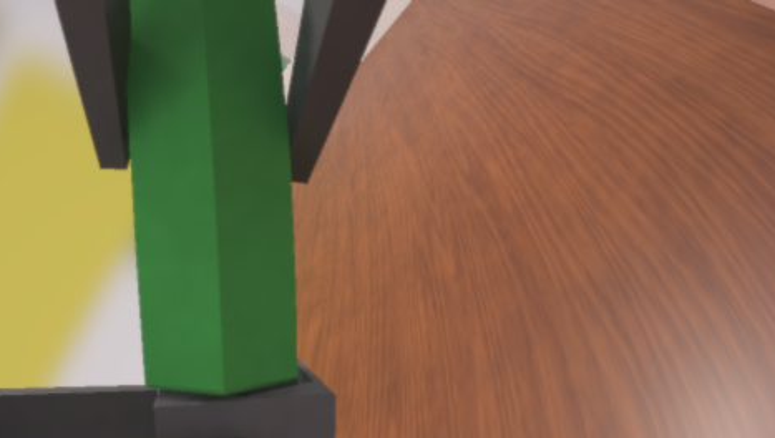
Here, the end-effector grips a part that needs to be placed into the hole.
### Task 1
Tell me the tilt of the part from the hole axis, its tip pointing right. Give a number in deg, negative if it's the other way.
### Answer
-1

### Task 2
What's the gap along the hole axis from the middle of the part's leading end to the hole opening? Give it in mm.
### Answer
1.6 mm

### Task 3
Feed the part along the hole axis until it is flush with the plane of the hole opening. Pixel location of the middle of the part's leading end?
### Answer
[220, 382]

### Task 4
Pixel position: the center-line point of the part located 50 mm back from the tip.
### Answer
[209, 176]

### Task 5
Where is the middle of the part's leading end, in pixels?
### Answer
[219, 375]

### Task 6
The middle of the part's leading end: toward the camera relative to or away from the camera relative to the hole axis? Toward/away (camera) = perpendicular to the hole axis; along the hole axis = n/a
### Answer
Toward

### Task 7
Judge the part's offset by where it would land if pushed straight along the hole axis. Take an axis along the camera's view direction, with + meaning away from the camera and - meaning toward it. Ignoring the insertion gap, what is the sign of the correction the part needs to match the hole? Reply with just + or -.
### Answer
+

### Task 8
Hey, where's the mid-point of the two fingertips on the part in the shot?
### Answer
[205, 158]

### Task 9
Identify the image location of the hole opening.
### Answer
[237, 376]

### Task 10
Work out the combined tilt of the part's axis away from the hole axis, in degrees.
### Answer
1°
